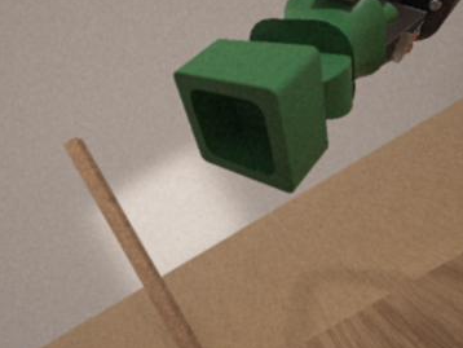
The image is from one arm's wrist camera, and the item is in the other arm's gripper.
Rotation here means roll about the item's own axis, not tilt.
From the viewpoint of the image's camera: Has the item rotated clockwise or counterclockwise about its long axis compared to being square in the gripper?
Counterclockwise
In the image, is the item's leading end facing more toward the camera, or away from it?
Toward
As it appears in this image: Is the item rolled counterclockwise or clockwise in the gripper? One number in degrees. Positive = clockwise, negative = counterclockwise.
-19
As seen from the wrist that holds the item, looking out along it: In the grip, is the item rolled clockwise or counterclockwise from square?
Clockwise
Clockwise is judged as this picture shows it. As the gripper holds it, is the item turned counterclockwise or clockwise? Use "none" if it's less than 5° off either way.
Counterclockwise
